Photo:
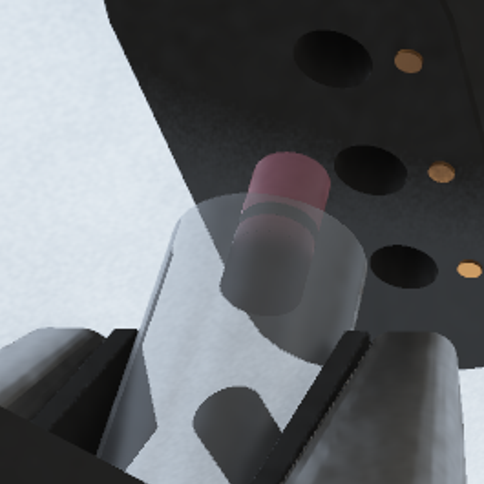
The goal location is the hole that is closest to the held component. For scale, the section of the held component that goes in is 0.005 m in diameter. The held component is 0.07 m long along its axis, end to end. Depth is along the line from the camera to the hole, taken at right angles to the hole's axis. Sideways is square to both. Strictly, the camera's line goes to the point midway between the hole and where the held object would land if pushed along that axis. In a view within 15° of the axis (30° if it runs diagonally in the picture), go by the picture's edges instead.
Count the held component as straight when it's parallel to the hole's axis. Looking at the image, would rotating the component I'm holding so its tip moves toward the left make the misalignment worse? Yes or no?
Yes
